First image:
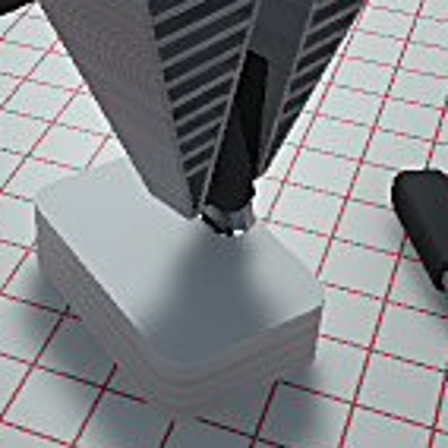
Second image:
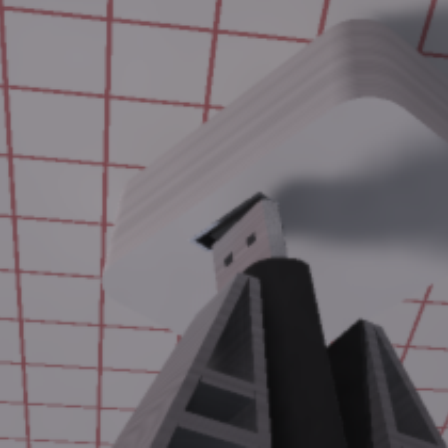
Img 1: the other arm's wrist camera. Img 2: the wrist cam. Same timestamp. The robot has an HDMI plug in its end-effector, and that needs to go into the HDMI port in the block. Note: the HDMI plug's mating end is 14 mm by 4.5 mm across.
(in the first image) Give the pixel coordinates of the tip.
[225, 216]

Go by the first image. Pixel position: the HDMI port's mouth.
[212, 215]

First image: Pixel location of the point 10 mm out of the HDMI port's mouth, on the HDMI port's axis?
[215, 180]

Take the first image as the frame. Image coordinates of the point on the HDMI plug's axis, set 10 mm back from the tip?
[217, 185]

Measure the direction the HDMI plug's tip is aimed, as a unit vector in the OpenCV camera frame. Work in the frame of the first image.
[0.24, 0.71, 0.66]

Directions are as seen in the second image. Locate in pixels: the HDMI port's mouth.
[238, 225]

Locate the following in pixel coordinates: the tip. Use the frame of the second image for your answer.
[248, 223]

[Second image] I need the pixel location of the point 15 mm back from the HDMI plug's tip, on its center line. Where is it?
[265, 327]

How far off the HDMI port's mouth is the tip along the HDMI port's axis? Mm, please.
2 mm

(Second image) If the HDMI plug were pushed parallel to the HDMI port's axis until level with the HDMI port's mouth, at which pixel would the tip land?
[249, 212]

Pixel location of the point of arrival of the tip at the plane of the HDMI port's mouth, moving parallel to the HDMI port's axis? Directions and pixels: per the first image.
[225, 222]

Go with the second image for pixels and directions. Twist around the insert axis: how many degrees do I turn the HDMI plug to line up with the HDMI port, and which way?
12°, clockwise

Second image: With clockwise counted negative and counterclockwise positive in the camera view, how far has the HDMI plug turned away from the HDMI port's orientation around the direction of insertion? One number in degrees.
+12°

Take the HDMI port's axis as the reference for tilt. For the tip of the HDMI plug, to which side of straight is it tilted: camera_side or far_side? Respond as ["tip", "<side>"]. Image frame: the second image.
["tip", "camera_side"]

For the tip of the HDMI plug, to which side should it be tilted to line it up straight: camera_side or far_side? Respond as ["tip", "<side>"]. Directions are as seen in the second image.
["tip", "far_side"]

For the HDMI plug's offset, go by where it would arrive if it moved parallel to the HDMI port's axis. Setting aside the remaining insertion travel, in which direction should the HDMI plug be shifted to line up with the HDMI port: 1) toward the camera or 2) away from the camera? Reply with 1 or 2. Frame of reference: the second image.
2

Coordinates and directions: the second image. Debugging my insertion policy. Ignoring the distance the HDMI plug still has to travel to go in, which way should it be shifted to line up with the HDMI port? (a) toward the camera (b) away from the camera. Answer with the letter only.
b

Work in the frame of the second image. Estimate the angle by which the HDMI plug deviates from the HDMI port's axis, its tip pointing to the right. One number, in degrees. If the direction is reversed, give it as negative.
-12
